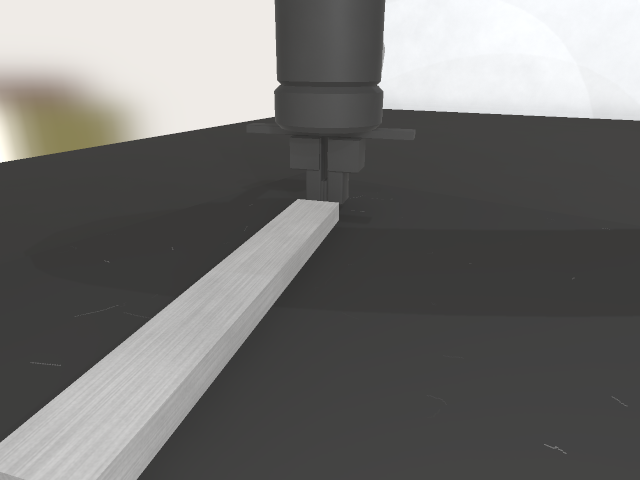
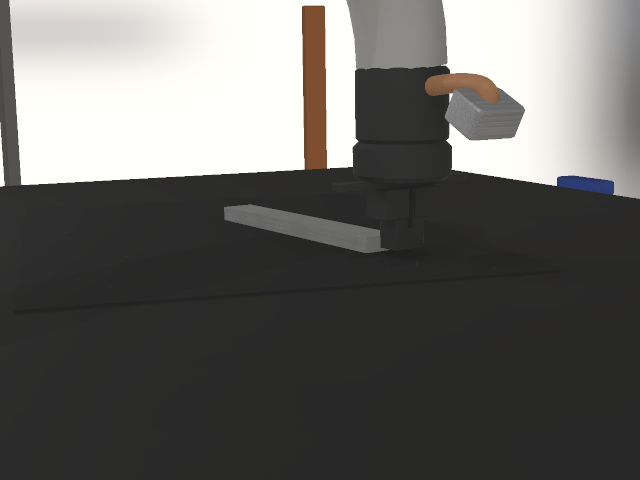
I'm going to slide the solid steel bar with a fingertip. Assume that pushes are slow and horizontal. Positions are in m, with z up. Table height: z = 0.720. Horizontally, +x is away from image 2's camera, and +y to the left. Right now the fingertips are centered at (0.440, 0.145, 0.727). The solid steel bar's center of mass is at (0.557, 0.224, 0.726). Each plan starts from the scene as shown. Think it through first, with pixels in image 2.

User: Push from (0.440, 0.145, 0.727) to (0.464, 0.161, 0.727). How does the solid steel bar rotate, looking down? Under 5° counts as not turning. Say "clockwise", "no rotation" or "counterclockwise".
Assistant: Center of mass: (301, 225)
Path: (401, 247) to (378, 242)
The line of the push goes through the center of mass.
That leaves almost no lever to turn it.
Answer: no rotation

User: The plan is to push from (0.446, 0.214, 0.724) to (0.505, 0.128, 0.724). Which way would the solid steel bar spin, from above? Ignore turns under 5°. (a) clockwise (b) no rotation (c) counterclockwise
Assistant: Center of mass: (301, 225)
Path: (312, 250) to (414, 236)
Looking along the push, its line passes 0.097 m right of the center of mass.
Pushing on the right turns it counterclockwise.
Answer: c

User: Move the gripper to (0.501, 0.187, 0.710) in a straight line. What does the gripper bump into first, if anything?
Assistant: Path of the gripper's tip: (401, 247) to (345, 255)
Height above the table: 0.007 m to -0.010 m
After 0.016 m, a finger hits the solid steel bar at (393, 233).
Answer: The solid steel bar

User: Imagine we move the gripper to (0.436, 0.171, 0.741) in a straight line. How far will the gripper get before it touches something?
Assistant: Path of the gripper's tip: (401, 247) to (368, 230)
Height above the table: 0.007 m to 0.021 m
Nothing is in the way.
Answer: All the way

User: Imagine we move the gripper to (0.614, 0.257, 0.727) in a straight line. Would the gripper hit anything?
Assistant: Path of the gripper's tip: (401, 247) to (268, 217)
Height above the table: 0.007 m to 0.007 m
After 0.016 m, a finger hits the solid steel bar at (393, 233).
Answer: Yes

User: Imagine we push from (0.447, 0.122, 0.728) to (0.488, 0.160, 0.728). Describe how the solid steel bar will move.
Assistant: Center of mass: (301, 225)
Path: (430, 243) to (377, 235)
The line of the push goes through the center of mass.
That leaves almost no lever to turn it.
Answer: It slides along with almost no turn.
